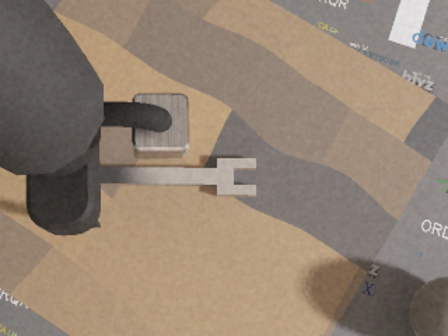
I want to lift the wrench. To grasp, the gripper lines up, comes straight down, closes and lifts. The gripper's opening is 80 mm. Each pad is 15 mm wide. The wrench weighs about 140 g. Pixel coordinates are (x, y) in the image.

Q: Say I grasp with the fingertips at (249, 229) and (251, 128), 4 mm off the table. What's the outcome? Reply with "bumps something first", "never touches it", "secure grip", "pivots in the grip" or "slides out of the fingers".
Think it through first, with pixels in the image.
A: Way in: clear.
The fingers overlap it by 4 mm from their tips.
Width at the pads: 28 mm
Once gripped, the pads press on it head-on.
Weight: about 140 g
Center of mass: (164, 176), 67 mm horizontally from the middle of where it's gripped
The pads can hold that.
Answer: secure grip
